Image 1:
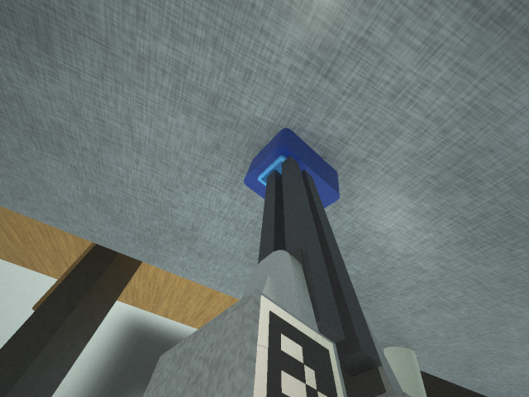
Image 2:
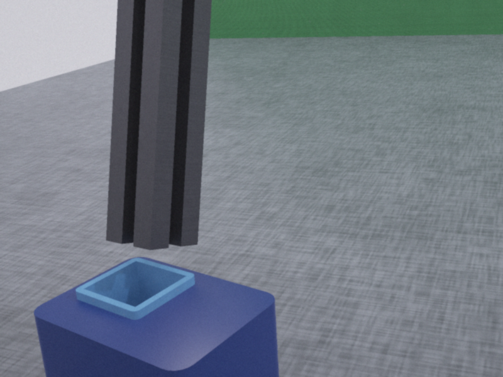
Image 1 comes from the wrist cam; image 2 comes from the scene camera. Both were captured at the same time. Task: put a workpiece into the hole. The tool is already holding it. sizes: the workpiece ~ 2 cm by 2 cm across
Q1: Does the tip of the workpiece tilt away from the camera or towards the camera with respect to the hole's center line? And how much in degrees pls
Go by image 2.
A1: 14° towards

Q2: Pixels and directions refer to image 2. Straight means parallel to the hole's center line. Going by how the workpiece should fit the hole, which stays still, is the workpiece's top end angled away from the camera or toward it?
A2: The top end is angled 14 degrees away from the camera.

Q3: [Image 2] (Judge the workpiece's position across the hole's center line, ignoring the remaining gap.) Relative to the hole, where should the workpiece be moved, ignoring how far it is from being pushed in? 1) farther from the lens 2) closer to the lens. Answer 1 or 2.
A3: 2

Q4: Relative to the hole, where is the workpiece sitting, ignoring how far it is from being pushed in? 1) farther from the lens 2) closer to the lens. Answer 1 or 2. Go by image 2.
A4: 1

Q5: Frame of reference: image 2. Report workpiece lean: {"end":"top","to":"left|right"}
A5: {"end":"top","to":"right"}

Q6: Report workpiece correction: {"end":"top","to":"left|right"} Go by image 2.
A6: {"end":"top","to":"left"}

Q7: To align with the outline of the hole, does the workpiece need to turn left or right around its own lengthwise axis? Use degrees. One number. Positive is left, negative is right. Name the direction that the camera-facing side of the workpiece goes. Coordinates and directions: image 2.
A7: -3

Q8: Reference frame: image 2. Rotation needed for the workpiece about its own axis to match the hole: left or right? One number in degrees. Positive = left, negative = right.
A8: -3

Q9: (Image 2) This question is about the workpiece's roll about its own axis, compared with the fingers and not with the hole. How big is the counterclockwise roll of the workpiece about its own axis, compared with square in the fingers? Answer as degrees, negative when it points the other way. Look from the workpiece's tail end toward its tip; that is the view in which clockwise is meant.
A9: 0
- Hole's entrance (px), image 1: (282, 179)
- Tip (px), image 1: (289, 176)
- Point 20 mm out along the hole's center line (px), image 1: (278, 199)
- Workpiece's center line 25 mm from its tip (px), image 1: (291, 194)
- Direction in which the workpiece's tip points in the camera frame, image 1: [0.05, -0.46, 0.88]
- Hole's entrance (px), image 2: (135, 282)
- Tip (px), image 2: (152, 242)
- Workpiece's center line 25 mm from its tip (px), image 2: (156, 162)
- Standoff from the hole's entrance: 8.4 mm
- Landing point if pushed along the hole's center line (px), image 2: (155, 267)
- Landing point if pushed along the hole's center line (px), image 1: (290, 169)

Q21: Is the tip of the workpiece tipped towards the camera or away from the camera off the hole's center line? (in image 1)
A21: Away

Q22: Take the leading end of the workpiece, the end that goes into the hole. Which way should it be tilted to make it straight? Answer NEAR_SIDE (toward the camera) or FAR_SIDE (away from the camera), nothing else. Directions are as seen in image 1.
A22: NEAR_SIDE
